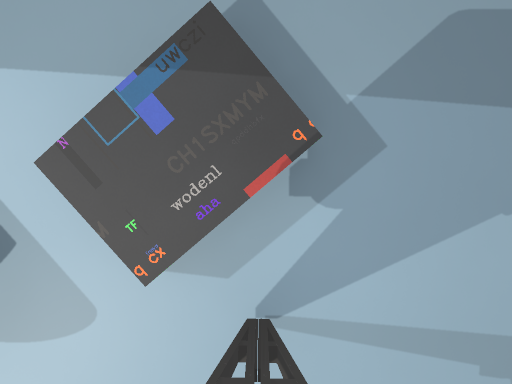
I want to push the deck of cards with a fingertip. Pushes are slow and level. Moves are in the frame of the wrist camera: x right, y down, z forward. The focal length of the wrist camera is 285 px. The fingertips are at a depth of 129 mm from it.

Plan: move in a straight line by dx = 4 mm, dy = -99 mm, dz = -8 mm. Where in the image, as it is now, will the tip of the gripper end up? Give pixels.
(266, 99)

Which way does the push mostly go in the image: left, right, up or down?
up

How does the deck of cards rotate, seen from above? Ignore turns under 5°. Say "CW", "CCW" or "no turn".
CCW
